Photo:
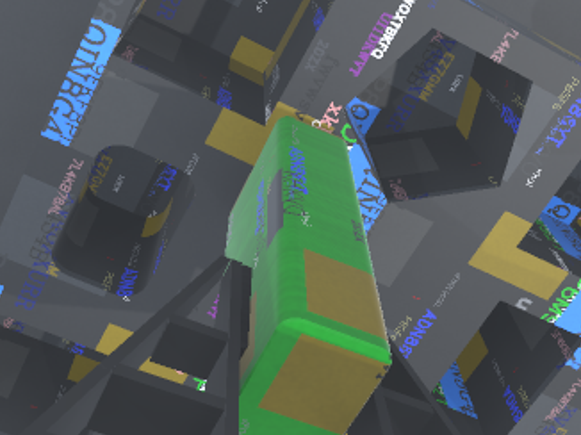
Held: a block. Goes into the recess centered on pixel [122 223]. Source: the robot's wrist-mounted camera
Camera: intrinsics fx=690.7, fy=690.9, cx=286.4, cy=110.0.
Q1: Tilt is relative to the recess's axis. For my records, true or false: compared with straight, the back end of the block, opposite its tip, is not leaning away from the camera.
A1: False

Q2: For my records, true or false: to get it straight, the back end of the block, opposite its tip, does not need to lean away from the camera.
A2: True

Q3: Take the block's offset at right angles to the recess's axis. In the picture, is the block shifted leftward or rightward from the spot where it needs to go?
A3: It's shifted rightward.

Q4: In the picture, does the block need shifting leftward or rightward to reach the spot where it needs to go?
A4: It needs shifting leftward.

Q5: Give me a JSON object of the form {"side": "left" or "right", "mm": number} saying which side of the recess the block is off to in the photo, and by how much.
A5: {"side": "right", "mm": 30.8}

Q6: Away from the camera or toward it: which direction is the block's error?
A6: Toward the camera.

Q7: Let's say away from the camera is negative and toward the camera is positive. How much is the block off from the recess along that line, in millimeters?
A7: +15.4 mm

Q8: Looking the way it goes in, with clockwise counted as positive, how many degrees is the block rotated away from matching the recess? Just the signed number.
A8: -3.0
